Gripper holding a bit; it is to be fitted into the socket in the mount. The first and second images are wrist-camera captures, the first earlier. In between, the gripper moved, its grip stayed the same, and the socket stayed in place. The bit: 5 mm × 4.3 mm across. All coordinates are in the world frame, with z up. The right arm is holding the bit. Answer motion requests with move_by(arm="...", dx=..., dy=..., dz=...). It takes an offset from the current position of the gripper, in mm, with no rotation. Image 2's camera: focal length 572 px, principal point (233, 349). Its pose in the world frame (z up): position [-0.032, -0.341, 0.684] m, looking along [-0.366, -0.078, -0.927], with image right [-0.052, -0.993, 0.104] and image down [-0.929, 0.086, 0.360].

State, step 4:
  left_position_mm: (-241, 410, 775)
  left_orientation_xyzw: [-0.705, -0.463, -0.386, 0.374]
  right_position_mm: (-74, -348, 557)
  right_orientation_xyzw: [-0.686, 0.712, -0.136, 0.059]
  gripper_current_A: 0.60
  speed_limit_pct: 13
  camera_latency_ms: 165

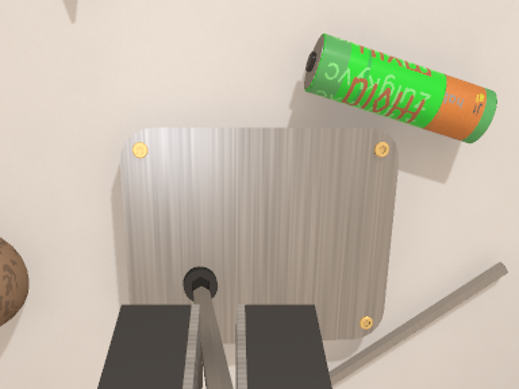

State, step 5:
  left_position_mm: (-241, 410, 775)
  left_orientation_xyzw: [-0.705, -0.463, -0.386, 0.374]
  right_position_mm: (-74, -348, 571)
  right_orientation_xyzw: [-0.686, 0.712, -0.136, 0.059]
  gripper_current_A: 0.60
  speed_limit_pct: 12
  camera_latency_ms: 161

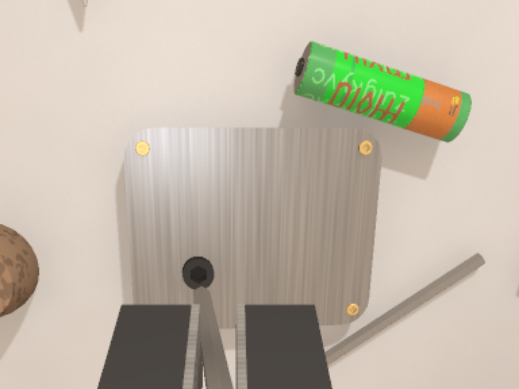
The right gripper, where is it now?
(-74, -348, 571)
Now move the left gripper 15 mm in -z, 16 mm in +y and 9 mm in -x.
move_by(arm="left", dx=-9, dy=16, dz=-15)
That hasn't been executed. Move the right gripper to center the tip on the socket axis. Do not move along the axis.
move_by(arm="right", dx=0, dy=0, dz=0)
